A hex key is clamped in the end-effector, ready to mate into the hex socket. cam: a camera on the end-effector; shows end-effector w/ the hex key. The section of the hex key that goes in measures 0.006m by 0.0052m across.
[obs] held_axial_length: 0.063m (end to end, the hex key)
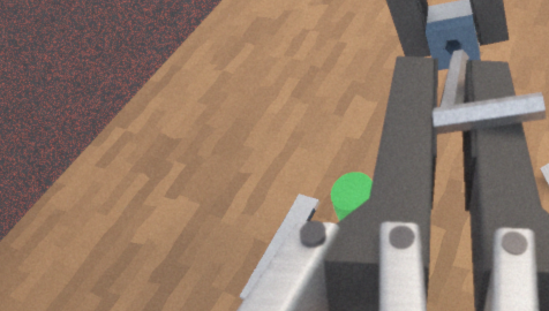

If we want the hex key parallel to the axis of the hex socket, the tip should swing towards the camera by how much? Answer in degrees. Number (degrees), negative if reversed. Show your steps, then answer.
If it were straight, the hex key would be seen about 28° from end-on
It's seen about 13° from end-on
Its tail end leans 28 - 13 = 15° towards the camera, so its tip points away from the camera
Answer: 15
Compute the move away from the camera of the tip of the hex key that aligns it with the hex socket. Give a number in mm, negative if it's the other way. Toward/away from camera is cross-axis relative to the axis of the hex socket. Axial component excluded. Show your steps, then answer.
Tip at (459, 57), hex socket at (453, 48)
Gap along the axis ≈ 11.3 mm
Pushed straight in, it lands at (459, 42)
Its miss has a component of 5.9 px towards the camera
Scale that way ≈ 2.59 px/mm
Offset = 5.9 / 2.59 = 2.3 mm
Answer: 2.3
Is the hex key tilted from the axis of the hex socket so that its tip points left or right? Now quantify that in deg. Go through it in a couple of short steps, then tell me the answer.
Tip at (459, 57)
50 mm back along its center line: (451, 105)
If it were straight, that would be at (459, 153)
The difference has a component of 9.2 px left
At about 4.15 px/mm, that's 9.2 / 4.15 = 2.2 mm
Its tail end leans asin(2.2 / 50) = 3° that way, so its tip points right
Answer: right, 3°
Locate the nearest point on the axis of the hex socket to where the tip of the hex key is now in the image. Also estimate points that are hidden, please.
(453, 63)
